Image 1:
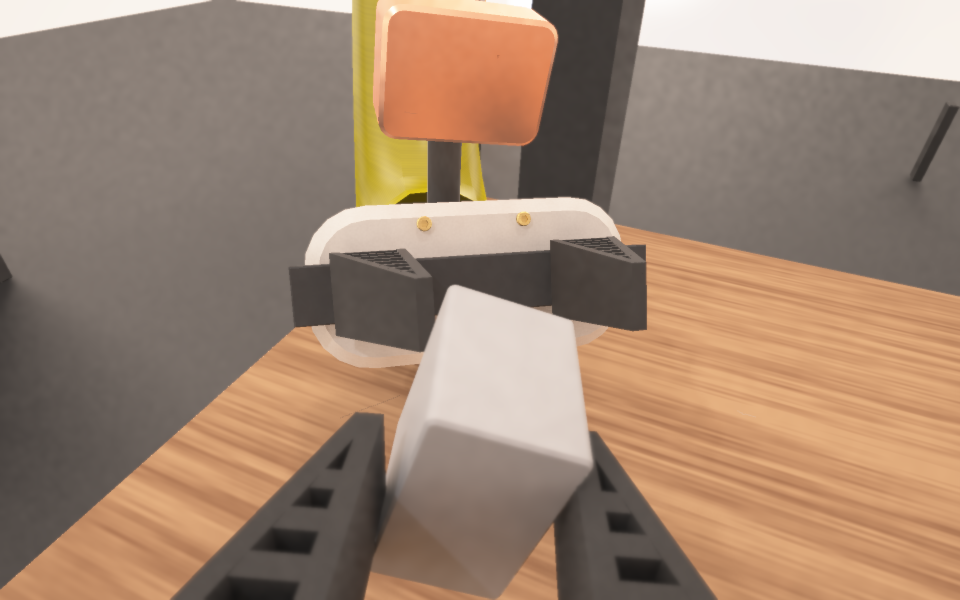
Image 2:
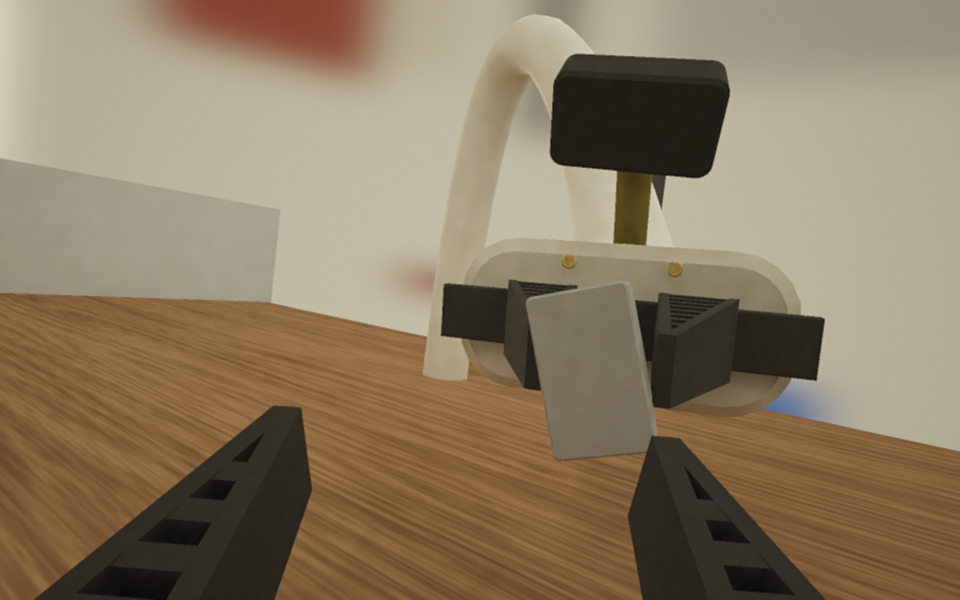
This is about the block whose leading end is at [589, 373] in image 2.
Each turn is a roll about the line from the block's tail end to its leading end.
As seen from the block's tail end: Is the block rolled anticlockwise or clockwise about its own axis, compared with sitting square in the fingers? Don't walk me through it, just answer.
clockwise
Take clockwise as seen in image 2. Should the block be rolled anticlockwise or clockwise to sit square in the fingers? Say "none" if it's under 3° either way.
clockwise
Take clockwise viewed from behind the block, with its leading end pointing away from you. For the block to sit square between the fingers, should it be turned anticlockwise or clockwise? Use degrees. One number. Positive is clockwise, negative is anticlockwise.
-15
